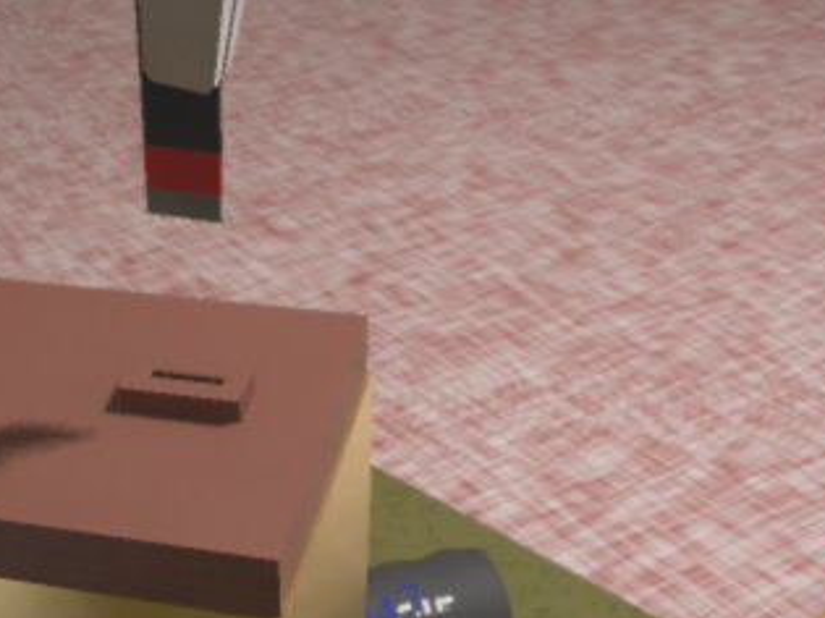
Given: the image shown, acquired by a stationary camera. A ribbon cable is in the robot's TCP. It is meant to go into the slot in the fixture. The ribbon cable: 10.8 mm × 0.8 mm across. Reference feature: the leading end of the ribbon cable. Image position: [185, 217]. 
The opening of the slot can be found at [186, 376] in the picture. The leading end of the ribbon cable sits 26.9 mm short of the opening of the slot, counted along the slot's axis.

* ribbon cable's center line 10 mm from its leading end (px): [182, 148]
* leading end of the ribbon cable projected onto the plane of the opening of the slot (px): [199, 378]
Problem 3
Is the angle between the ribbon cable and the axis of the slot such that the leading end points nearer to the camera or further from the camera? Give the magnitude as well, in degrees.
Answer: 0°
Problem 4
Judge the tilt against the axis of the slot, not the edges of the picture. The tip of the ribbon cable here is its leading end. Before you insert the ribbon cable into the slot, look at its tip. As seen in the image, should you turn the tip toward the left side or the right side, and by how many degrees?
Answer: The right side, 3 degrees
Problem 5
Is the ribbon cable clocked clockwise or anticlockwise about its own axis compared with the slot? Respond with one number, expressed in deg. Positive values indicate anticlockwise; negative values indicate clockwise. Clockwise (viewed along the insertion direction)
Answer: -2
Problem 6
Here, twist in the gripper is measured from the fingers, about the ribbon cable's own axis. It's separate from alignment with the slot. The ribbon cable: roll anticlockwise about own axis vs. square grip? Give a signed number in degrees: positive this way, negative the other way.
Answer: 0
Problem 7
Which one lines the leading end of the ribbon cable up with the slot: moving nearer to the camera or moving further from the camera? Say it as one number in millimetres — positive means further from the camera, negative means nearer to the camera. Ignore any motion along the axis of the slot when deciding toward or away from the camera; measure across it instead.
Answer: +0.8
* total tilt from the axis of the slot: 3°
